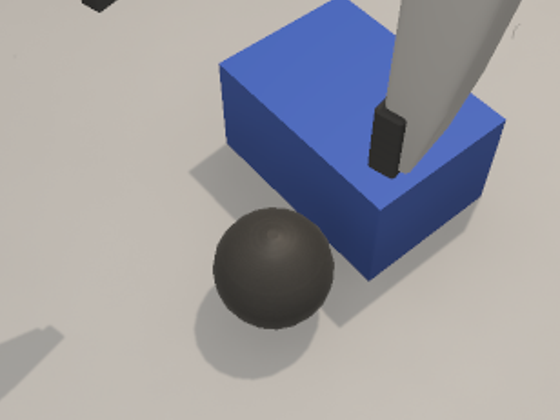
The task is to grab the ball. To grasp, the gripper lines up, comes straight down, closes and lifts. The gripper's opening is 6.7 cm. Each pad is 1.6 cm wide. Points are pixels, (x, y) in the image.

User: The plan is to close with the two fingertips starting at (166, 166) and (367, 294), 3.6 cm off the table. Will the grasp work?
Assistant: No.
